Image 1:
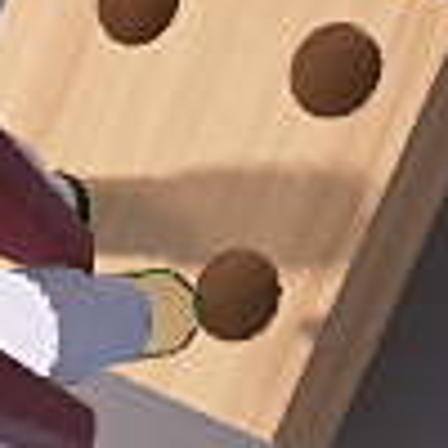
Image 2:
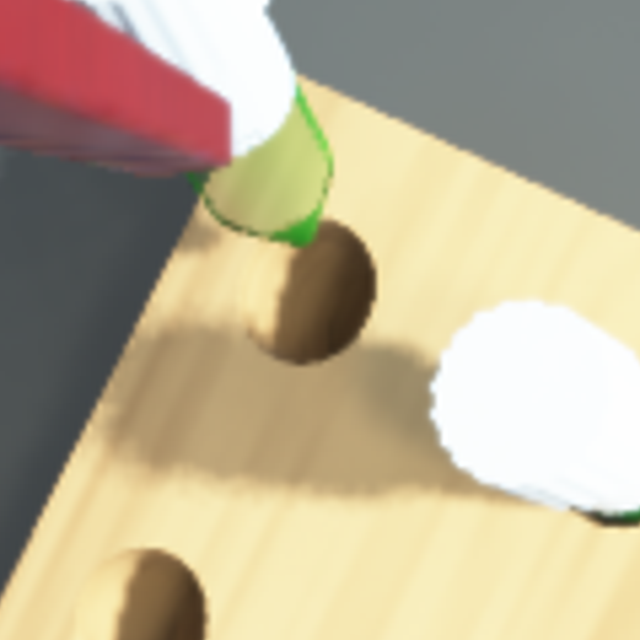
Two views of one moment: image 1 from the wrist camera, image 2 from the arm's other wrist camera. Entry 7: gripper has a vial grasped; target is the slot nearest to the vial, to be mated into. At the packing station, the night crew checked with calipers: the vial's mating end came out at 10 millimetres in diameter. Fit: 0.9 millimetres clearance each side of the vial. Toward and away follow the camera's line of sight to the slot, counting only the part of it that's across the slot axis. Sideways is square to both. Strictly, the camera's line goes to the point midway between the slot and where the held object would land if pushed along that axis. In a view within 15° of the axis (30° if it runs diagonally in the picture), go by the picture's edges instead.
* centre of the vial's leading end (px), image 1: (197, 308)
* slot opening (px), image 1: (236, 295)
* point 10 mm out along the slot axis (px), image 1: (207, 277)
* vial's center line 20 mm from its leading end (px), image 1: (114, 319)
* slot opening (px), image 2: (306, 290)
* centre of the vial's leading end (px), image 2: (299, 232)
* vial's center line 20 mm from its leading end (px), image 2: (222, 95)
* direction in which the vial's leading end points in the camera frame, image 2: [0.25, 0.36, 0.90]
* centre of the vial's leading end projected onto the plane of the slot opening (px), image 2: (336, 253)
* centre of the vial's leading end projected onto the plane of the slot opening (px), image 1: (218, 319)

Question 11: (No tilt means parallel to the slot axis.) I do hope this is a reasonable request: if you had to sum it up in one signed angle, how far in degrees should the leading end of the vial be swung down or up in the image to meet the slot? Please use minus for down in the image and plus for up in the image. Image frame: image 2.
+16°

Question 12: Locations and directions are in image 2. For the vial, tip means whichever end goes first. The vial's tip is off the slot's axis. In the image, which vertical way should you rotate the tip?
Up

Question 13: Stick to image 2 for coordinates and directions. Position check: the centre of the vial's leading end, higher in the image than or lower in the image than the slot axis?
higher

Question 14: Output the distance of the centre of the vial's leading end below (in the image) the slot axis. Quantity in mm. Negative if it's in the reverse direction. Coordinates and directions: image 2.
-3.6
